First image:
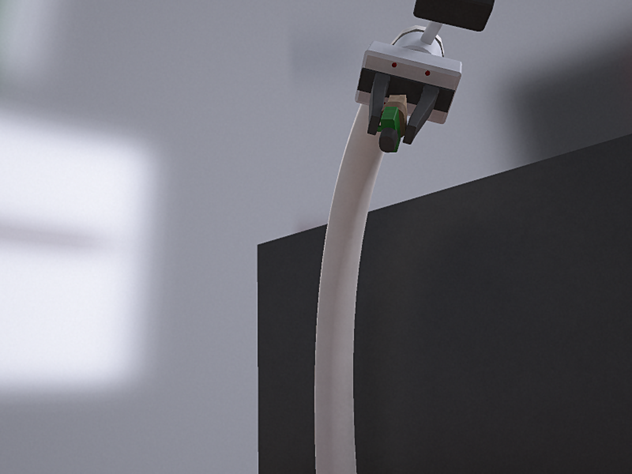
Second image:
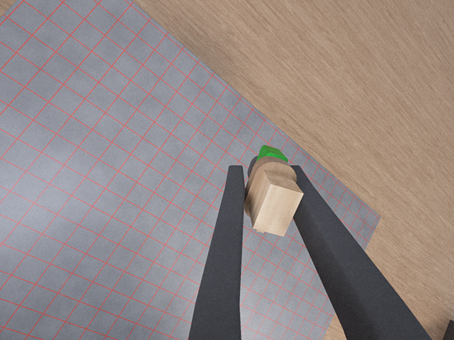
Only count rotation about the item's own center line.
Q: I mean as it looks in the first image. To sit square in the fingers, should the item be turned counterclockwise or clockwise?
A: Clockwise

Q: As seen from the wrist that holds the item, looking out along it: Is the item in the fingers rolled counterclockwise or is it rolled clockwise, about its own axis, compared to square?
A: Clockwise

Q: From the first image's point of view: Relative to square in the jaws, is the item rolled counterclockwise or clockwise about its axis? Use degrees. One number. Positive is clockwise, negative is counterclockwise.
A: -17

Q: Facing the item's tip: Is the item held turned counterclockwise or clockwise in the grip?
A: Counterclockwise
